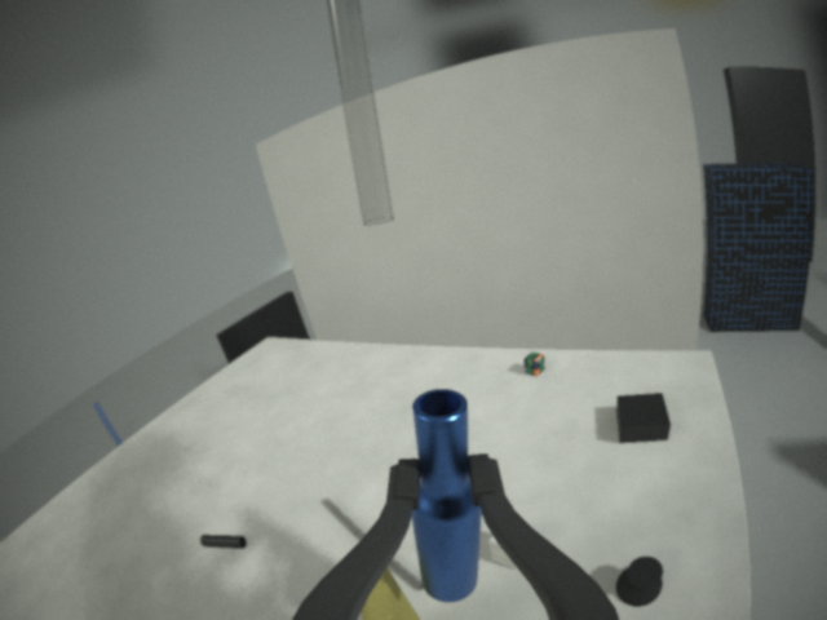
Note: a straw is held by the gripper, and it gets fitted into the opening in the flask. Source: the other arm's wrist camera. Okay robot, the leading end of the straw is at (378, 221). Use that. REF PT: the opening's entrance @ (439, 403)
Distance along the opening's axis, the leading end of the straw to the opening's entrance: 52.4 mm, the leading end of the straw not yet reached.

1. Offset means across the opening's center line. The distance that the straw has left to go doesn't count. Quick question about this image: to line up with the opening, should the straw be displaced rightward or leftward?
It should be displaced rightward.

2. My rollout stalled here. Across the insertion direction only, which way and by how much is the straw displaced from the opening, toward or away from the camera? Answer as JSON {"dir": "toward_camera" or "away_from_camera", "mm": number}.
{"dir": "toward_camera", "mm": 3.0}

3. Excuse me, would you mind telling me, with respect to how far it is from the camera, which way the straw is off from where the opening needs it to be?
Too near the camera

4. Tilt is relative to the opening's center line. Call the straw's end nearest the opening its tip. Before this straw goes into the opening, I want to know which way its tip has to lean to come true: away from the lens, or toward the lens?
Toward the lens

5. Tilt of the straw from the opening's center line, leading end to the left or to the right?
Right

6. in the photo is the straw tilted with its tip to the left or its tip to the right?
right
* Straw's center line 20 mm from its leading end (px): (363, 132)
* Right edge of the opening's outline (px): (461, 401)
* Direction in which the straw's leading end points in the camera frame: [0.14, 0.90, 0.41]
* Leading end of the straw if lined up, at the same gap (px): (426, 214)
